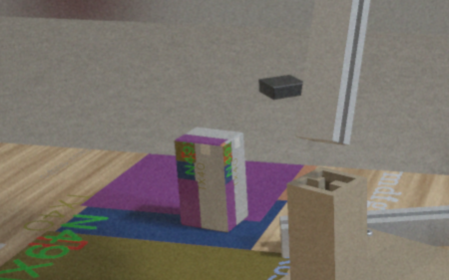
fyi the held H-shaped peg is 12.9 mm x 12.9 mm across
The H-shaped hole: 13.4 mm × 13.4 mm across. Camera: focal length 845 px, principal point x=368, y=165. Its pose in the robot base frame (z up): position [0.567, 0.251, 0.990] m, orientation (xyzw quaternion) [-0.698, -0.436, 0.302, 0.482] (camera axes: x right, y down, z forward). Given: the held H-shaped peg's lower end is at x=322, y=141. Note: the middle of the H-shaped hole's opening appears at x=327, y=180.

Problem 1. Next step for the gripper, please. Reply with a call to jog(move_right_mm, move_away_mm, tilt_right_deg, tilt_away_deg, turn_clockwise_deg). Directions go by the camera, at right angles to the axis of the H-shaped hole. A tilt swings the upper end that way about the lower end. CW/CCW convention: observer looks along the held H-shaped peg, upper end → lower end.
jog(1.2, -1.0, -9, -22, 9)
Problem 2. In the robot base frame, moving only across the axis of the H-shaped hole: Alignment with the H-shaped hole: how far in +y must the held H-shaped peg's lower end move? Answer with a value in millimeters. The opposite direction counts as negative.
0.7
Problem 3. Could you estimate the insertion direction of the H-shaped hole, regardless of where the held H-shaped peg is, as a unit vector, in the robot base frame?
[0.00, 0.00, -1.00]
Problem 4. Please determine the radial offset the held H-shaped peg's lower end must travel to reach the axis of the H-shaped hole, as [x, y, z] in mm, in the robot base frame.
[1.4, 0.7, 0.0]
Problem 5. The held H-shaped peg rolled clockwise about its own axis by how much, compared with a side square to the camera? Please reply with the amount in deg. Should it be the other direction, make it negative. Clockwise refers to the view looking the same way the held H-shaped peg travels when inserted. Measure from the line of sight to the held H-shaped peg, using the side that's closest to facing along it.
26
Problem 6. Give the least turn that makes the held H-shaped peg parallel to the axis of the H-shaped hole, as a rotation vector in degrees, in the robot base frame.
[17, 16, 0]
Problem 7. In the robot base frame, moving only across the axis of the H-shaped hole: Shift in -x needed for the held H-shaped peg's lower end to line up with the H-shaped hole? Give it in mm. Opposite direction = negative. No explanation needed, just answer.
-1.4
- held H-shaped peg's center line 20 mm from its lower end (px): x=331, y=78
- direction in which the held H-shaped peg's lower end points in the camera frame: [-0.14, 0.99, -0.02]
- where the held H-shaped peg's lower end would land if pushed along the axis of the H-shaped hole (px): x=323, y=179
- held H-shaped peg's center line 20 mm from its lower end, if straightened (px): x=321, y=79
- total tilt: 24°
